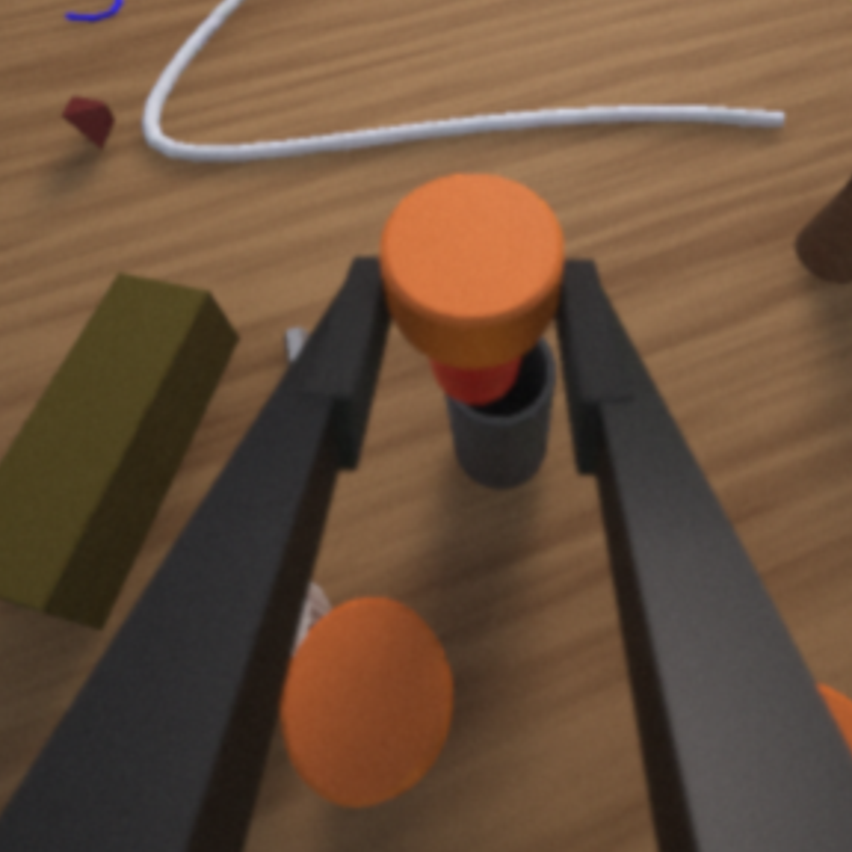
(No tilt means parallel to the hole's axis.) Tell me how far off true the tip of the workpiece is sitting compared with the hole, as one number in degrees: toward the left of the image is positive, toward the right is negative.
2°
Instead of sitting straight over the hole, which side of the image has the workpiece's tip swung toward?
Left
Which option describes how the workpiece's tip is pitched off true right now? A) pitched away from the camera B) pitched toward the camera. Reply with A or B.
B
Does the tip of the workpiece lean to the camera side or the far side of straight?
It leans to the camera side, by 2°.
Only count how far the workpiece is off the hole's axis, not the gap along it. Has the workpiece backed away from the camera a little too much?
No
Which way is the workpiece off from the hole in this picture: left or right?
left
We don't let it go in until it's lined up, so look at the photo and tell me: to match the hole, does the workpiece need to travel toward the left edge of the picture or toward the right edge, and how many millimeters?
Toward the right edge, 5 mm
